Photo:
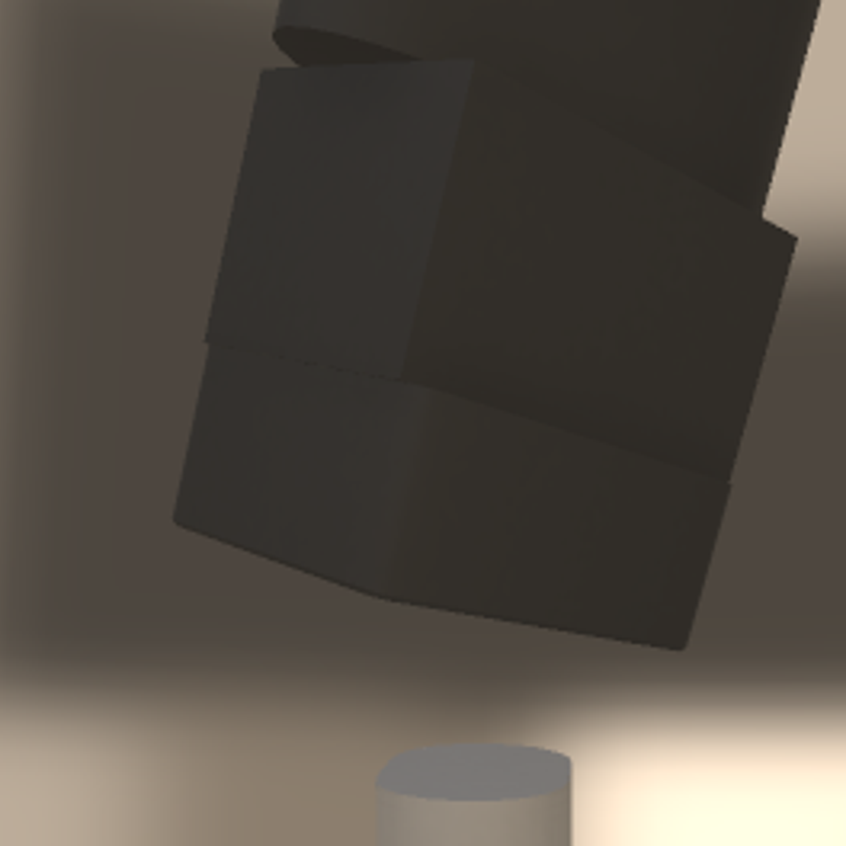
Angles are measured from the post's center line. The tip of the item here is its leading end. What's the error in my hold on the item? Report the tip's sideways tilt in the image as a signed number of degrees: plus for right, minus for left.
-14.0°
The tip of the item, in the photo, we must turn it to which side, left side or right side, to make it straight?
right
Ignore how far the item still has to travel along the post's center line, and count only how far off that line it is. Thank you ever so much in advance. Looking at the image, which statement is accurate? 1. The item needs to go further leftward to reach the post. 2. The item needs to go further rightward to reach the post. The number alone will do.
2
